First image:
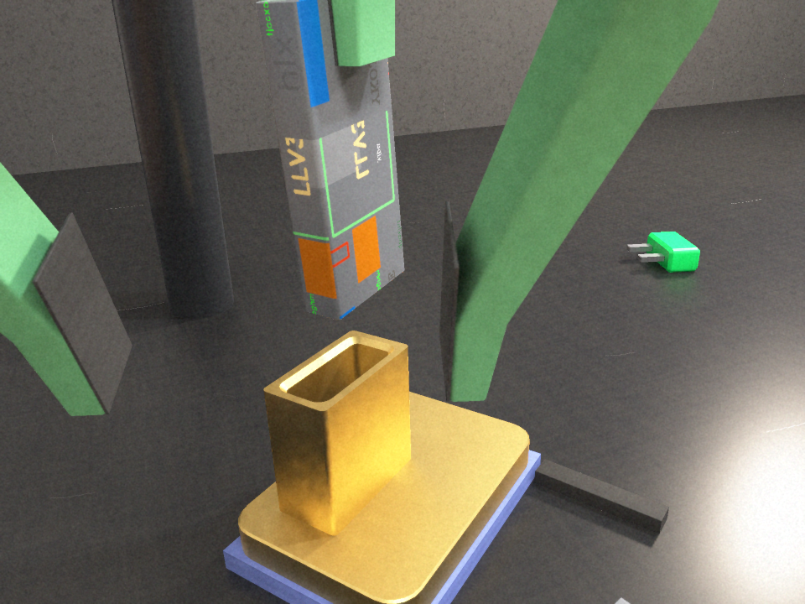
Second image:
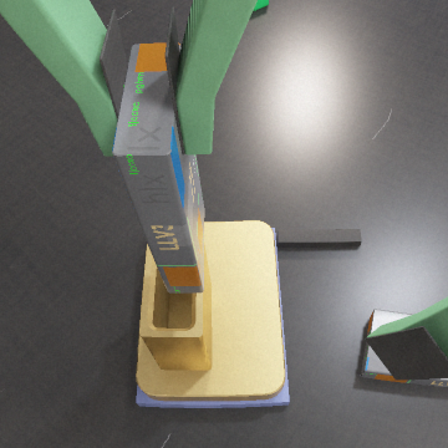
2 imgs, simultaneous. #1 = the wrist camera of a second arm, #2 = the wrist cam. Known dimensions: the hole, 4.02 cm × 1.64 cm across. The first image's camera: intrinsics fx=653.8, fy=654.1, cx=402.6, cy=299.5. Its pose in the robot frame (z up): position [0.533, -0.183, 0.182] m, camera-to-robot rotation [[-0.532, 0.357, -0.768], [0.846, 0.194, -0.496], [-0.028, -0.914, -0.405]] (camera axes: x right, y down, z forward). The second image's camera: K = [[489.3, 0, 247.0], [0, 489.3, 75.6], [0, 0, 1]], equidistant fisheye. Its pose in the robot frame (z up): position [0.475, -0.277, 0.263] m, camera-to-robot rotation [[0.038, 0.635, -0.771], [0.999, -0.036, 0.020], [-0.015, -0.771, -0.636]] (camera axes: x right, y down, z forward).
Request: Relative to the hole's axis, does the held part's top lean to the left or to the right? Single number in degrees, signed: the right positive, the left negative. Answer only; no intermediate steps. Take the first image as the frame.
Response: -3
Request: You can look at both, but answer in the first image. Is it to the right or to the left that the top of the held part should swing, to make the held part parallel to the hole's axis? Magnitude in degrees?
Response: 3 degrees right
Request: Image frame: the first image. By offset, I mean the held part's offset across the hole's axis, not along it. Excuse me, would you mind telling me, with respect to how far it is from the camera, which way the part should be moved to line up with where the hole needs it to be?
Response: Farther from the camera
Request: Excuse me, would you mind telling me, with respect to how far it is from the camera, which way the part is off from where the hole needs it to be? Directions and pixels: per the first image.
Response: Too near the camera
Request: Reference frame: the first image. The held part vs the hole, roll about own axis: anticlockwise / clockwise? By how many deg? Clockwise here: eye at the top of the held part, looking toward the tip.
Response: 0 degrees
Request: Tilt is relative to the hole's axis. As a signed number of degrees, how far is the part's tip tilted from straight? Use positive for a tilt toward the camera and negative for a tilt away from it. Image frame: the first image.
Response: -4°
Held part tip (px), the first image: [357, 290]
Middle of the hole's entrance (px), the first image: [339, 366]
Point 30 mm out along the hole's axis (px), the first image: [333, 286]
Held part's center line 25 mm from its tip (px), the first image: [348, 216]
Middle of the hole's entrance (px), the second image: [173, 284]
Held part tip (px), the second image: [186, 248]
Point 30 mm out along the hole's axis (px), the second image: [162, 249]
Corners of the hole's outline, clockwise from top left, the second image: [157, 245], [193, 244], [190, 326], [151, 326]
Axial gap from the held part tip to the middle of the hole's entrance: 30.3 mm
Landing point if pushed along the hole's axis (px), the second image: [194, 282]
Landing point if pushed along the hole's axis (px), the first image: [362, 372]
